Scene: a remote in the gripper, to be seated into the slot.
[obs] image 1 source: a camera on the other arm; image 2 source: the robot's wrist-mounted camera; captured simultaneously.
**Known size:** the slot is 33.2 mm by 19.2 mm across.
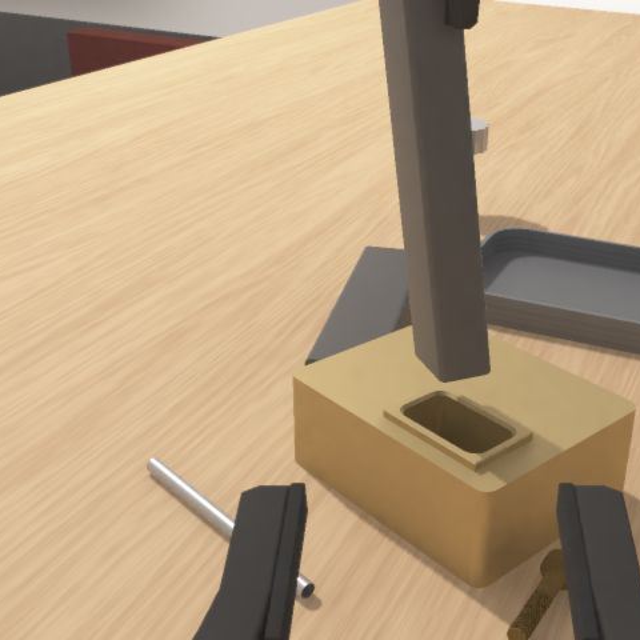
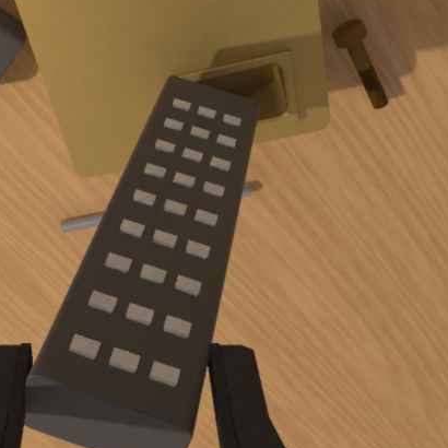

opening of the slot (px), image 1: [457, 420]
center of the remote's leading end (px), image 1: [451, 363]
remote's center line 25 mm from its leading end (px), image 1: [444, 286]
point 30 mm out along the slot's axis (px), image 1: [462, 333]
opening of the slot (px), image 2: [235, 101]
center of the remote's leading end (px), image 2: [207, 110]
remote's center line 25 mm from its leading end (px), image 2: [194, 150]
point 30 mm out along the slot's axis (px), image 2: [243, 143]
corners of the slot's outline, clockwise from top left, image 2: [181, 86], [281, 63], [289, 115], [192, 136]
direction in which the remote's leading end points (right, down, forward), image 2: [0.25, -0.60, 0.76]
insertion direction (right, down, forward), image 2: [0.06, -0.58, 0.81]
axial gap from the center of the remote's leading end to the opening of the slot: 14.3 mm
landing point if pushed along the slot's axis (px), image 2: [205, 91]
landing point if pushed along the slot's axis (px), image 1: [449, 402]
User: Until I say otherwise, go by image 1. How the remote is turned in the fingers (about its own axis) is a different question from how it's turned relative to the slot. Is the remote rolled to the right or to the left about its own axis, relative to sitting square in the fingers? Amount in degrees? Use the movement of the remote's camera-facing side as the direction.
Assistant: 11° left
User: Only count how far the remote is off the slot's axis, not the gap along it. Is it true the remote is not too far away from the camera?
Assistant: No
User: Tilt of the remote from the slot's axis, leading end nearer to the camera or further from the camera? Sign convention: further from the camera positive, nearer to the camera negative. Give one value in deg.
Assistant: -8
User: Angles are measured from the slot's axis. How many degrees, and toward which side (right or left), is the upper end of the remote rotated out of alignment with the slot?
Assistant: 8° to the left
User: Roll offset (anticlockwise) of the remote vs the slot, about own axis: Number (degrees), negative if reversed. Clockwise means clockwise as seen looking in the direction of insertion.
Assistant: -27
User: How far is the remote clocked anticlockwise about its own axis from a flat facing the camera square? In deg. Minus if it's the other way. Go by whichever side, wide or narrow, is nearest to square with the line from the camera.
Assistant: 16
